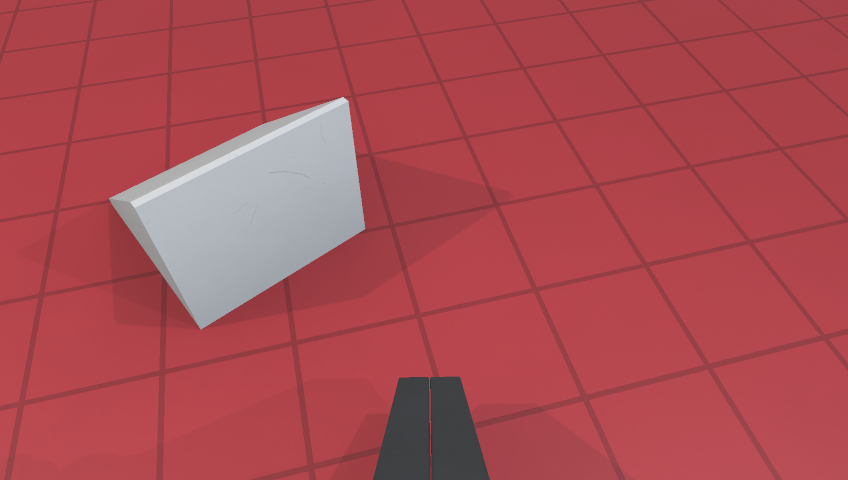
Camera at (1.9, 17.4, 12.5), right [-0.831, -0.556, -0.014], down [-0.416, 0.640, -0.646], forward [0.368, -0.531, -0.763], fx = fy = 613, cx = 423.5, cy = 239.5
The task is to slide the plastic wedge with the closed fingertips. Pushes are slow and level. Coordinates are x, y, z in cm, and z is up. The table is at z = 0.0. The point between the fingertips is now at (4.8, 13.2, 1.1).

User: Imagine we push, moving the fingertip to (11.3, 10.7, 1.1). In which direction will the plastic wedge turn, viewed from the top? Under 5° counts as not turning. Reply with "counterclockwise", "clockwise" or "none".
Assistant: counterclockwise

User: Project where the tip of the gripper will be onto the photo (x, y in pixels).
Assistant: (271, 206)

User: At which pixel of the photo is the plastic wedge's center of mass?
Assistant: (237, 195)

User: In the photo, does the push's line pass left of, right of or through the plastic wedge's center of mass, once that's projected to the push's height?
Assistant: Right of it
